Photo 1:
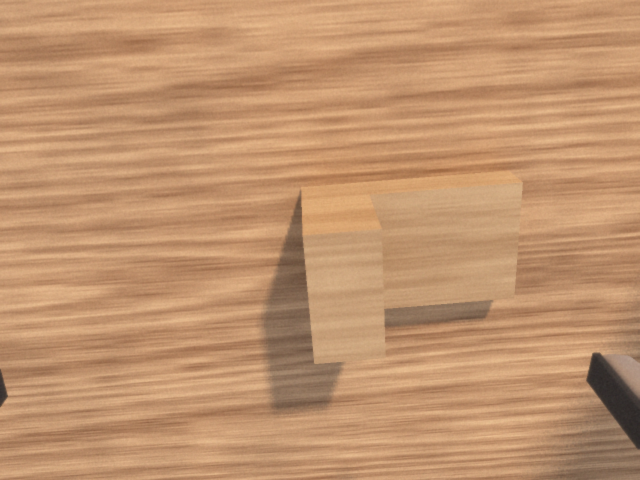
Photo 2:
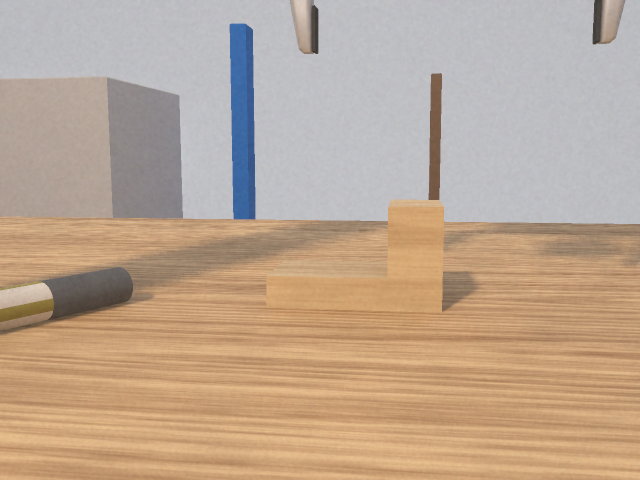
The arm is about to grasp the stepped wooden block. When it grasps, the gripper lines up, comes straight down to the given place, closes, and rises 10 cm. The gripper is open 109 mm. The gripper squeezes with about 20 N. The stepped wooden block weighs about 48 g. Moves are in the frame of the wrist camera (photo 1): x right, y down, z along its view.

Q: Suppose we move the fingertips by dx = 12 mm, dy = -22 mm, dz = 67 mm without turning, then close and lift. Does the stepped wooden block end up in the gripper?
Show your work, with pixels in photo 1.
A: Open fingertips: (168, 252) and (526, 246)
Their height above the table: 39 mm
Way in: clear.
The fingers overlap it by 5 mm from their tips.
Width at the pads: 23 mm
Once gripped, the pads press on it head-on.
Weight: about 48 g
Center of mass: (384, 256), 21 mm horizontally from the middle of where it's gripped
The pads can hold that.
Answer: Yes
